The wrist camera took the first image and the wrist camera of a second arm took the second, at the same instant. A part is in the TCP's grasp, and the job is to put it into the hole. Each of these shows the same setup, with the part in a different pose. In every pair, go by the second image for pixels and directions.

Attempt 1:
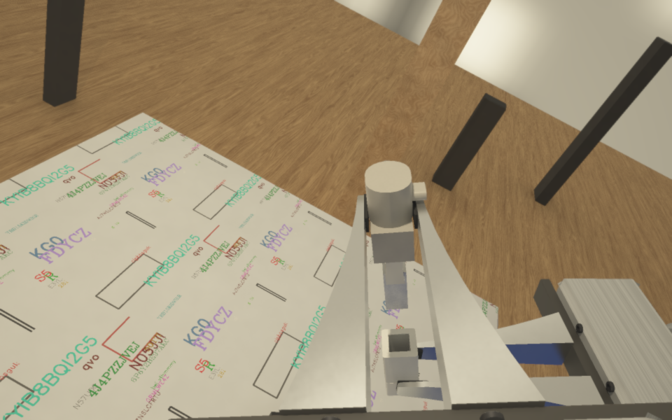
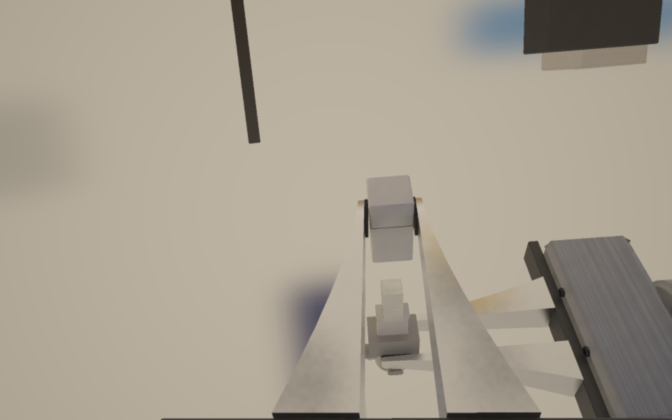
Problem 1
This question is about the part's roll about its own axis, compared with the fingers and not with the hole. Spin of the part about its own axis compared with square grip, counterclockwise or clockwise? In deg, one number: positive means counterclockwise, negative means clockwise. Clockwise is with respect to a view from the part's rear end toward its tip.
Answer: 0
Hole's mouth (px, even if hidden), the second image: (390, 246)
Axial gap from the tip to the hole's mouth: 28.8 mm

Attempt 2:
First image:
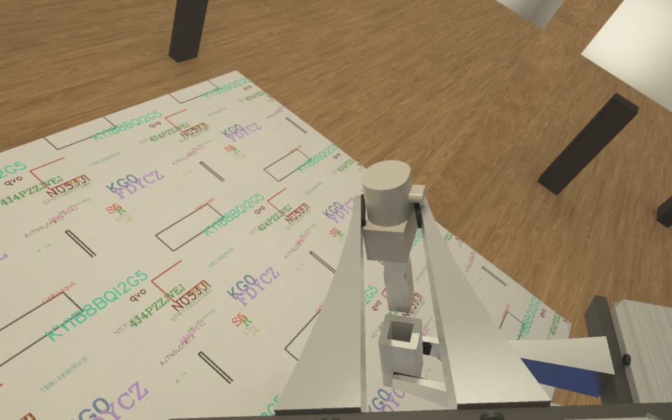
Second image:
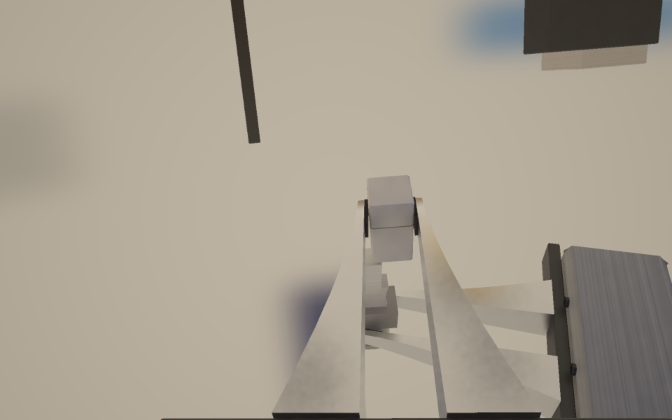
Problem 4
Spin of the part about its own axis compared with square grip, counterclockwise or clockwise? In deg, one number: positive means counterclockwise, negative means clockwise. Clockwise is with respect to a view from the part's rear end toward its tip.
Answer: -16
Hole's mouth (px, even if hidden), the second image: (390, 246)
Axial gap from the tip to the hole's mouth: 6.8 mm

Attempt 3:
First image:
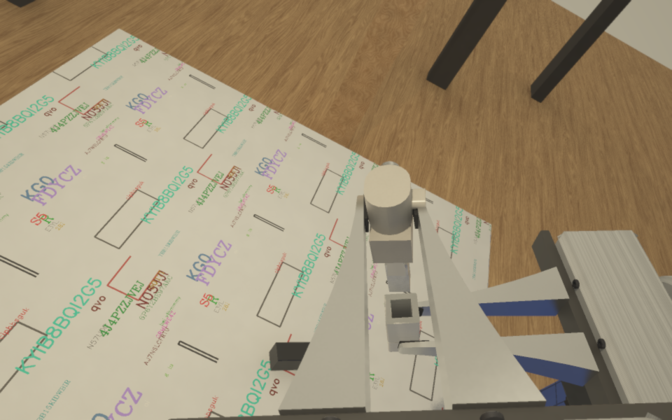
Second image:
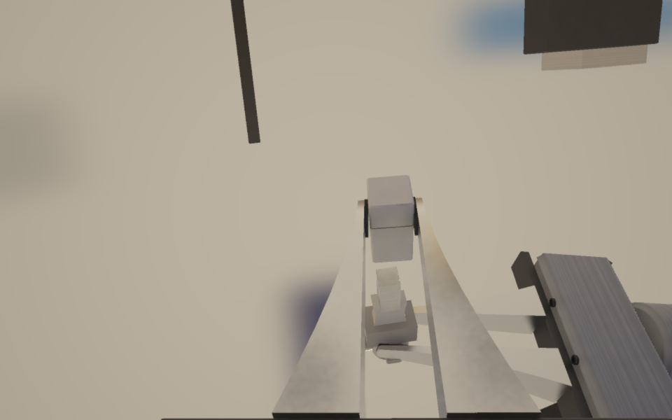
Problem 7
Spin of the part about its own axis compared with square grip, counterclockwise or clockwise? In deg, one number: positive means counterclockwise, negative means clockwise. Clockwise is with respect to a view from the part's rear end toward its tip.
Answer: -5
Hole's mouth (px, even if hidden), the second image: (390, 246)
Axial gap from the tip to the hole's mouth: 20.5 mm

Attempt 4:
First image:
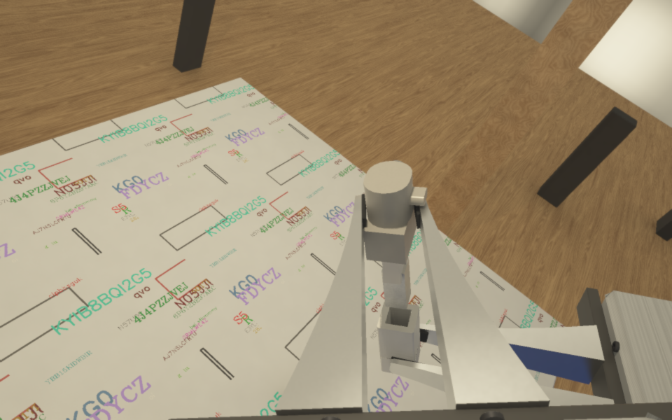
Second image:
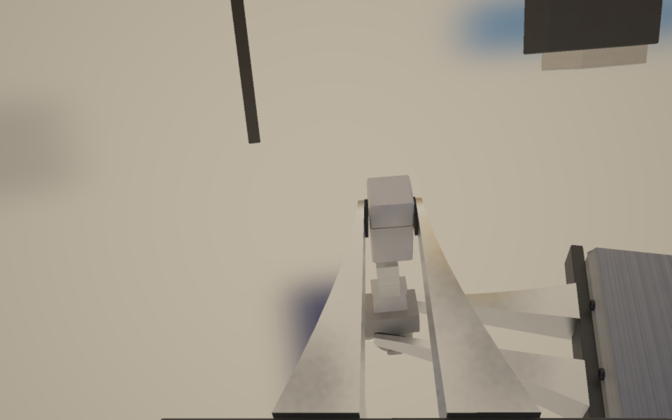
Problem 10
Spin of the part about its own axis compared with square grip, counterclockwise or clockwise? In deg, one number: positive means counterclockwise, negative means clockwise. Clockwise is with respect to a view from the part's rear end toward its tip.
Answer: -16
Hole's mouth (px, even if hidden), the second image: (390, 246)
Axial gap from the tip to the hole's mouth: 8.1 mm

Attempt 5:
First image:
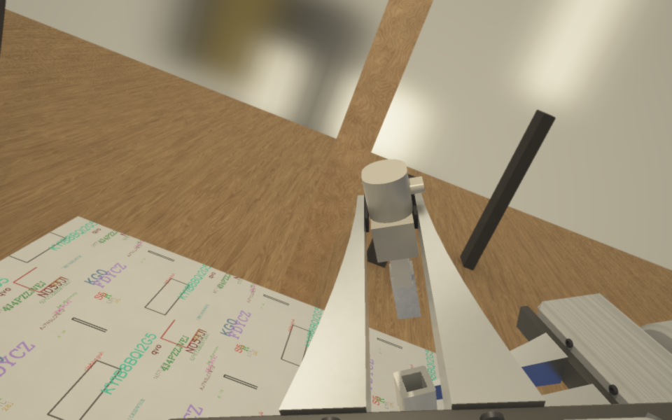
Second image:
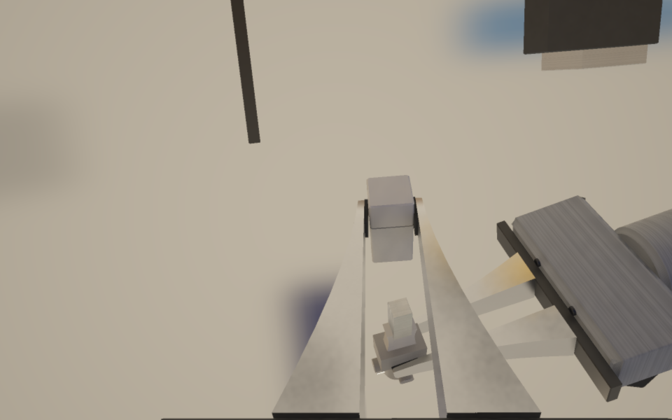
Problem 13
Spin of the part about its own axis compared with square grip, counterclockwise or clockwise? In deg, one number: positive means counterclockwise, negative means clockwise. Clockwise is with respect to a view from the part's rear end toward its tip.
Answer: 0
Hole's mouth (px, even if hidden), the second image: (390, 246)
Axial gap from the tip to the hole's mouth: 45.8 mm

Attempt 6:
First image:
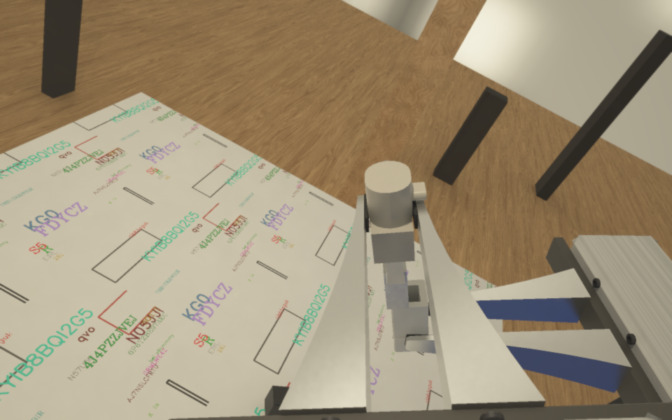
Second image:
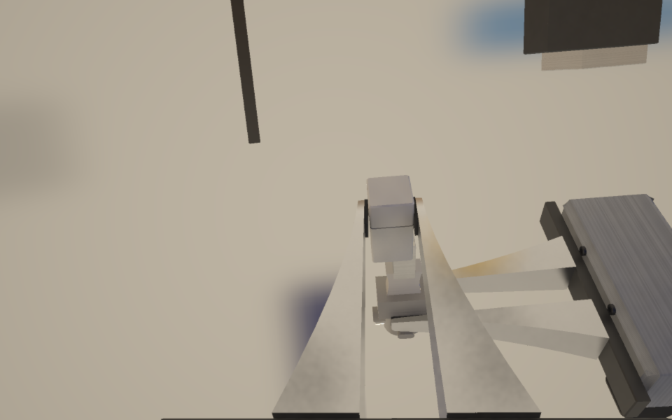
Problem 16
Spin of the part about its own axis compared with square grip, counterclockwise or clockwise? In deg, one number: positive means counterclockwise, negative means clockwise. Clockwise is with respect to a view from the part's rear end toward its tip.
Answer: 0
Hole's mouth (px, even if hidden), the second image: (390, 246)
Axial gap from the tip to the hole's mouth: 1.9 mm
